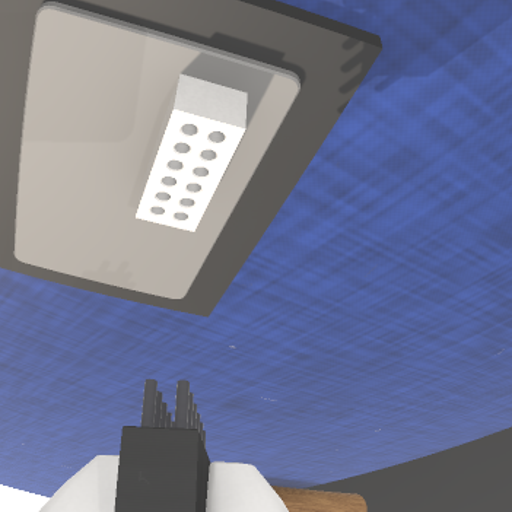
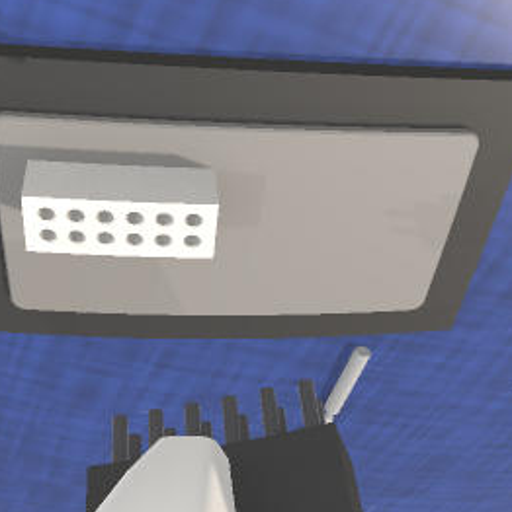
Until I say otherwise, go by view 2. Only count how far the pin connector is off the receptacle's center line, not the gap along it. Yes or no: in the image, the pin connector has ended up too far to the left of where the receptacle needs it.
No

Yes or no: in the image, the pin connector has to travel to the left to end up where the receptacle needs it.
Yes

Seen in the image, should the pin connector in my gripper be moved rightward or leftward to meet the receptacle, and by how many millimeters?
Leftward, 13 mm

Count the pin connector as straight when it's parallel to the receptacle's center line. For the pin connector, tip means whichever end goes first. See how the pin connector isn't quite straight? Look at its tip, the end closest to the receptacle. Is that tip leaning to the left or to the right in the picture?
Right

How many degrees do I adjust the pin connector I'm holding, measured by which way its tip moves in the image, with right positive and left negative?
-2°

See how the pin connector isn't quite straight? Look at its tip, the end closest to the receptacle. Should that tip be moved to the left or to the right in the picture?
Left

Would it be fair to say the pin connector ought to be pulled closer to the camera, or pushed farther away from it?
pushed

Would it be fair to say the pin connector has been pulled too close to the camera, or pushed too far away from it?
pulled

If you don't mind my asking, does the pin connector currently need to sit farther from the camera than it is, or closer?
farther

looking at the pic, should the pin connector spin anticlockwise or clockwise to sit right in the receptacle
clockwise

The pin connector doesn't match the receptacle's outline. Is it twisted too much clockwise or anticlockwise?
anticlockwise

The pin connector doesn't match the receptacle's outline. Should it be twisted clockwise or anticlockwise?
clockwise
